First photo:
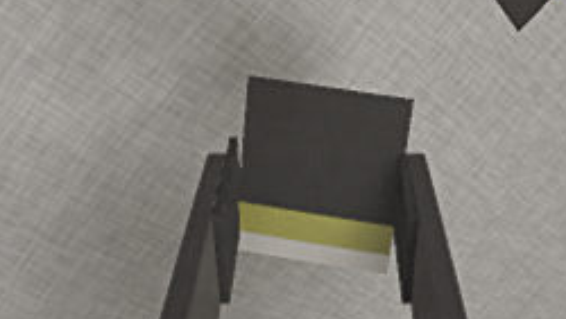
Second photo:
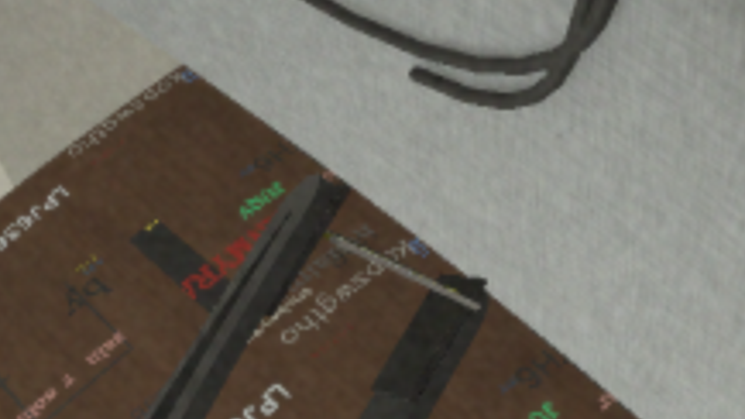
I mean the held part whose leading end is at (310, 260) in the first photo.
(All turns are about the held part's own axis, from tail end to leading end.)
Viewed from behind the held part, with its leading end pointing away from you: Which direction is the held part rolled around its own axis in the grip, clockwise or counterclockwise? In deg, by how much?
8° clockwise
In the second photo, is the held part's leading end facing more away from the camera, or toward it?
toward
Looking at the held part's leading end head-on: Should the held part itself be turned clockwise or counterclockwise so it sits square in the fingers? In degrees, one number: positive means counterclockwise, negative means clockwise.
-8
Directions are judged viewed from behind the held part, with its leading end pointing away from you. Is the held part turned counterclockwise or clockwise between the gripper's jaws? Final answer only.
clockwise
